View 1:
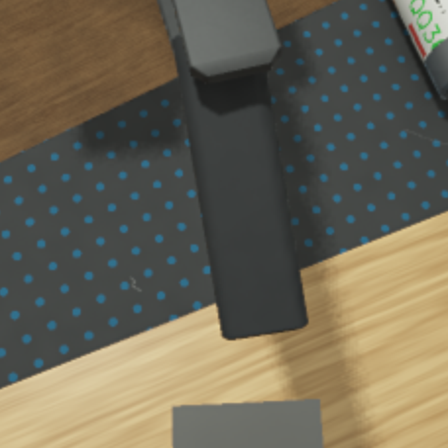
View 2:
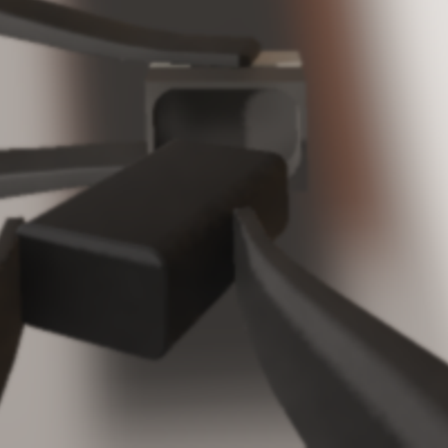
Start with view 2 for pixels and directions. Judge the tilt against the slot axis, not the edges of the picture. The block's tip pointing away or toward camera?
away
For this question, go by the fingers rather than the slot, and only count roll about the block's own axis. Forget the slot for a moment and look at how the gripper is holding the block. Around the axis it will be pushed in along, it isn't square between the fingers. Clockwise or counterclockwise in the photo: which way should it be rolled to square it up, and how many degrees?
counterclockwise, 2 degrees
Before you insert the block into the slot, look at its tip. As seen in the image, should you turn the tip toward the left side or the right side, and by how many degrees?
The left side, 21 degrees
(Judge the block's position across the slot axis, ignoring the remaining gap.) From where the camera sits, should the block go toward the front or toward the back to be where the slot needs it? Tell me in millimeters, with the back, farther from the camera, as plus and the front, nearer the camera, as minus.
-3.6 mm
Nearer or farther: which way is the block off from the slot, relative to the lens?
Farther
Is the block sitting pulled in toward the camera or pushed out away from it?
Pushed out away from the camera, 3.6 mm.
